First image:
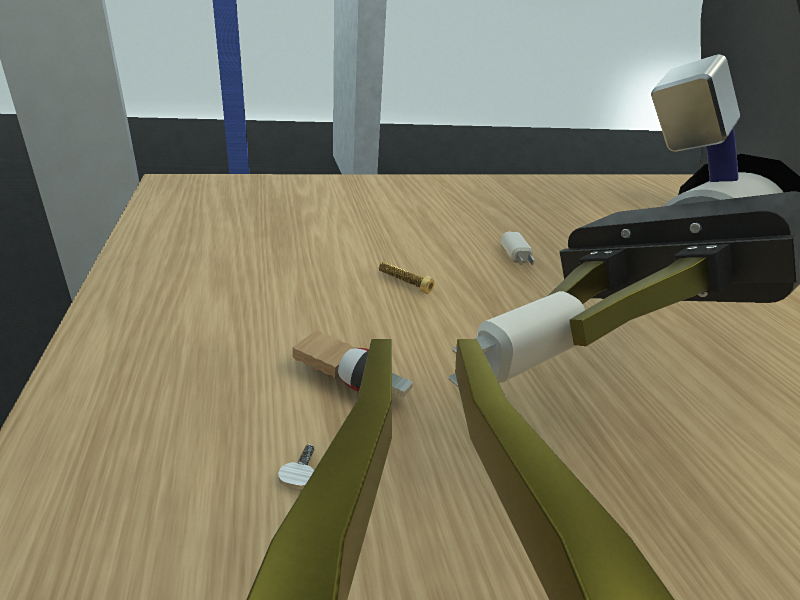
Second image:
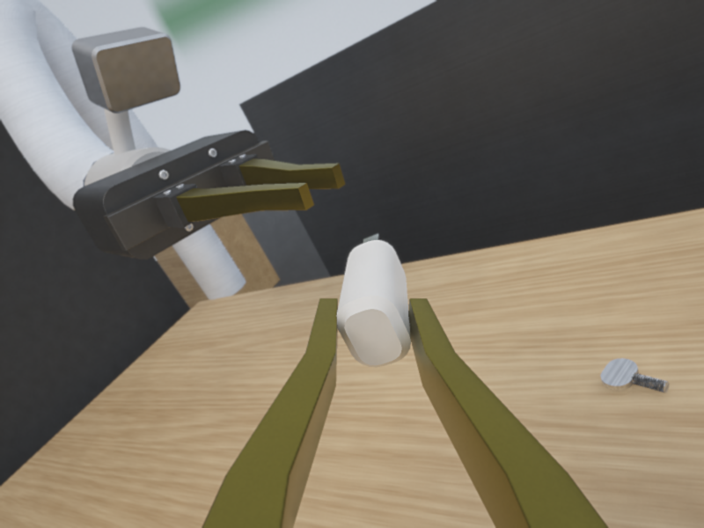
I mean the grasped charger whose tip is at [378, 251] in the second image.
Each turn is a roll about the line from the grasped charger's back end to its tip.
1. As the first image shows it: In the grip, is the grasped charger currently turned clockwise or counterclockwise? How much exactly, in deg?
Clockwise, 25.2°
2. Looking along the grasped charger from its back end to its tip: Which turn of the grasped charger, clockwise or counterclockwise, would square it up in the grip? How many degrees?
Clockwise, 25.2°
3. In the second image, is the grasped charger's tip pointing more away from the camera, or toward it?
Away
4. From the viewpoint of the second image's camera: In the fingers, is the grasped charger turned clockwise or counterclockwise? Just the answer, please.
Counterclockwise
